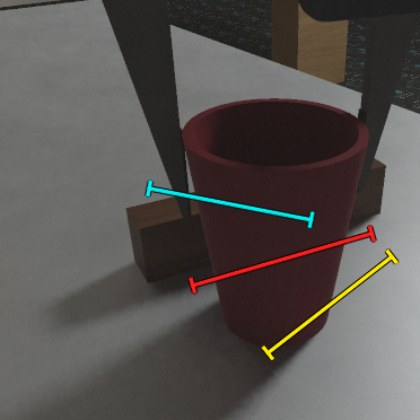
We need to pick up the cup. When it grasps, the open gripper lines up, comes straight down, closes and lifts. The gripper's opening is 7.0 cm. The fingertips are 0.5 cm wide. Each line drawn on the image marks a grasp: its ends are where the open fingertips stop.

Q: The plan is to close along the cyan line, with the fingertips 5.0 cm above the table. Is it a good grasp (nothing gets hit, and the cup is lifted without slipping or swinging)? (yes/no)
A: yes
